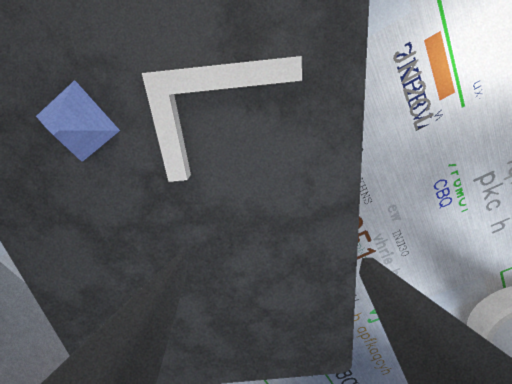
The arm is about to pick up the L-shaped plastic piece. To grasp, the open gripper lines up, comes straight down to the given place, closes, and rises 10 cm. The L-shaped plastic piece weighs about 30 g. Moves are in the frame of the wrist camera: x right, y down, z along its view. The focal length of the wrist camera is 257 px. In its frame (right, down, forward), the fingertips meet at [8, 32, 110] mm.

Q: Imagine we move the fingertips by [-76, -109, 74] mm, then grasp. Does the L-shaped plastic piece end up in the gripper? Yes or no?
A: No

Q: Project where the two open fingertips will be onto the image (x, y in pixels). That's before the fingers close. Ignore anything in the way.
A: [107, 83] and [213, 84]

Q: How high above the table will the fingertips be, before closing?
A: 4 mm
